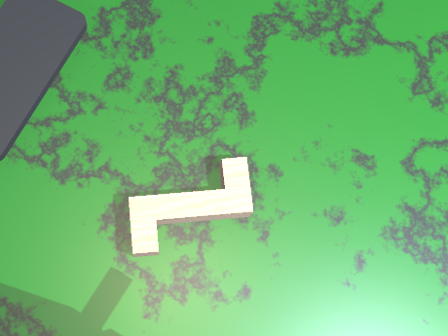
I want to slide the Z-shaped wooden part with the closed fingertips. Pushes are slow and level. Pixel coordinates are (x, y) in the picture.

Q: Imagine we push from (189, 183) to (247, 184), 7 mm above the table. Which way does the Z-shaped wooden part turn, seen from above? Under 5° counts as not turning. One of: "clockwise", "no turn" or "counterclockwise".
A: clockwise
